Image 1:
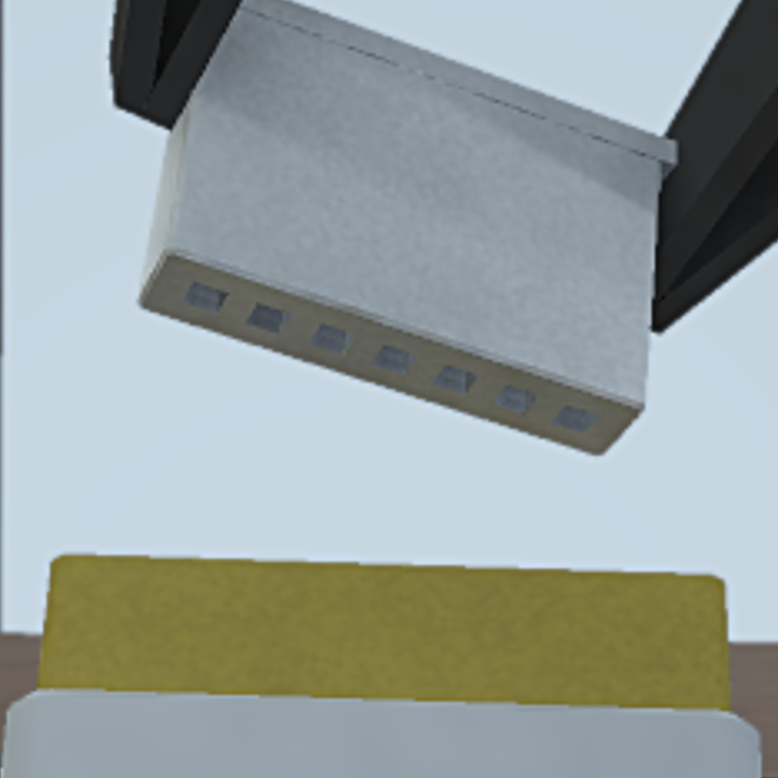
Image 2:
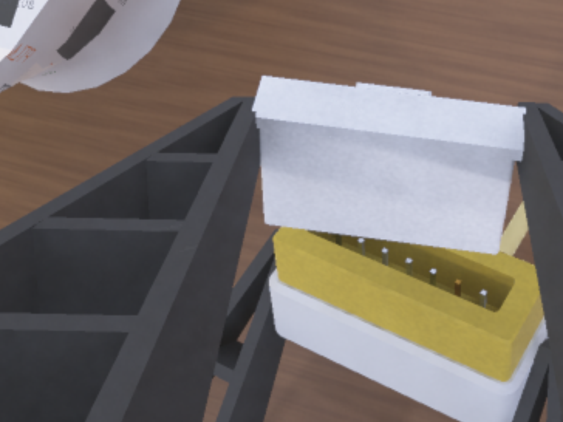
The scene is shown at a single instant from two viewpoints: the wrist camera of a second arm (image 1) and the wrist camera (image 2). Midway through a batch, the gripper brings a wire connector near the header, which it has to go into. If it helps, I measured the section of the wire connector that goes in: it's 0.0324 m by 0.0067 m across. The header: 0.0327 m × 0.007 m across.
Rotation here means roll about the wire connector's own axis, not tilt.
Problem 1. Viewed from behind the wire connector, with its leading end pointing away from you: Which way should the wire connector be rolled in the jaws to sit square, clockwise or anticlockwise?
Anticlockwise
